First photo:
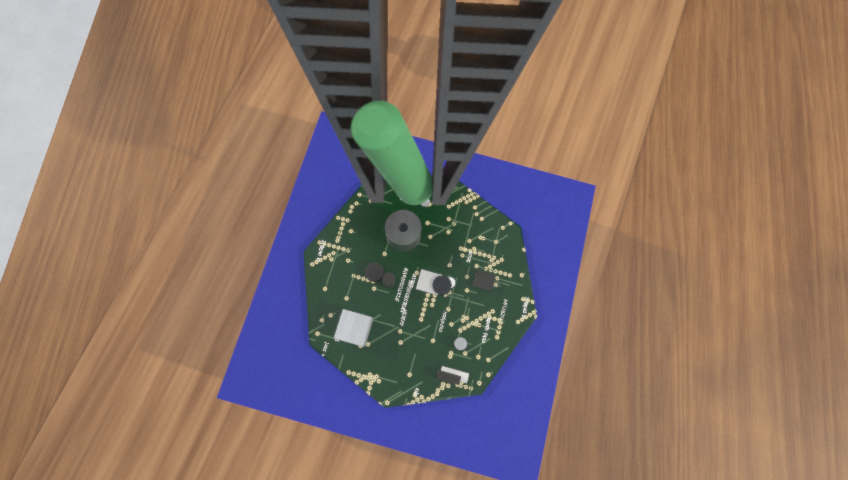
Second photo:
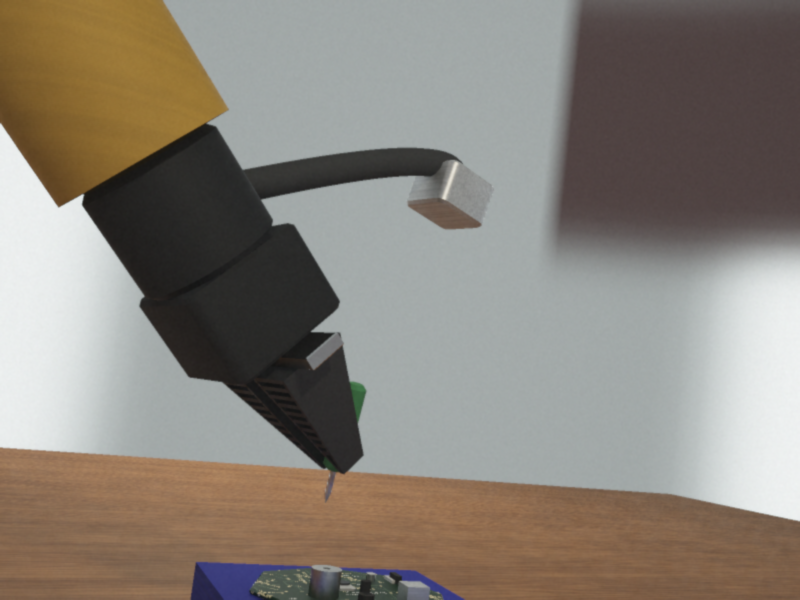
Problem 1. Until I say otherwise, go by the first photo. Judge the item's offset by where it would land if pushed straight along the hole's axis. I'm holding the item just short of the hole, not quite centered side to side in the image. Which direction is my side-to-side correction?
Leftward.

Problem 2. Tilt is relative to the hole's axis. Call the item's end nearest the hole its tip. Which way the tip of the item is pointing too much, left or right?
It points too much to the right.

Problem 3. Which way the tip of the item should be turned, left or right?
It should be turned to the left.
